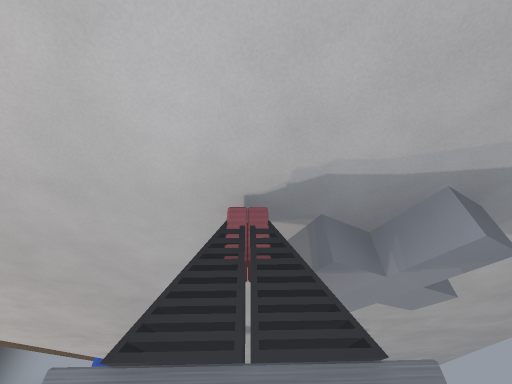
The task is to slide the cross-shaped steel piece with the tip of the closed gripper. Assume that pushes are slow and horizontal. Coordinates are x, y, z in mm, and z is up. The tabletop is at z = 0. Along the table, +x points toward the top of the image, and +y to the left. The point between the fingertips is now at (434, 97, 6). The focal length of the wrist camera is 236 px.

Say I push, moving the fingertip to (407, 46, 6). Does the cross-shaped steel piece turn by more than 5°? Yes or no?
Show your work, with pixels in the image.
The push goes from (247, 220) to (348, 249).
In the image, it goes mostly right.
The center of mass is at (373, 269). Projected to the push's height, it's at (369, 258).
The push's line passes through the center of mass.
Pushing right, through the center of mass, slides it with almost no turn.
Answer: No

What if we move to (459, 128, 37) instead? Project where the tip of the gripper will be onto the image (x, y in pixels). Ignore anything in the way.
(128, 266)
